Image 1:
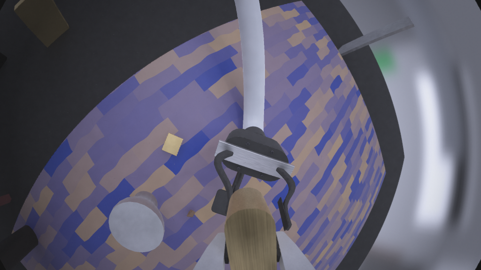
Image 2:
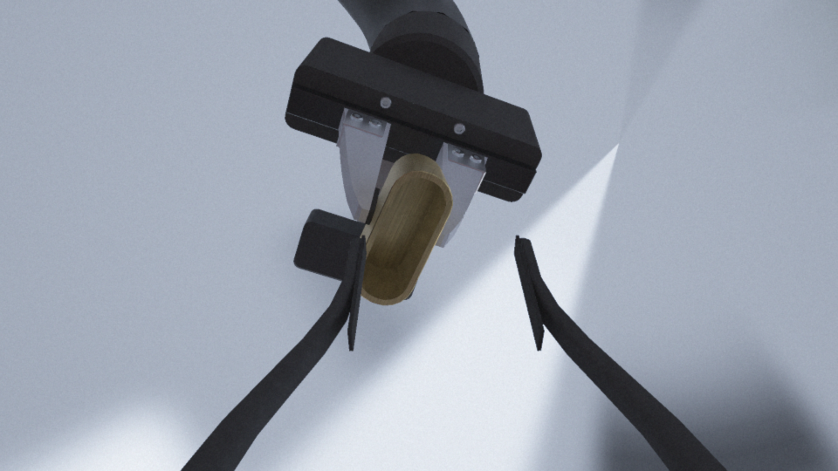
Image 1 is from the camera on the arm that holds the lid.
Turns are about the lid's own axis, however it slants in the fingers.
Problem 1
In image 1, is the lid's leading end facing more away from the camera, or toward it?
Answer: Away
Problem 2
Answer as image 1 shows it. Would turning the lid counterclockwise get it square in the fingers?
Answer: No
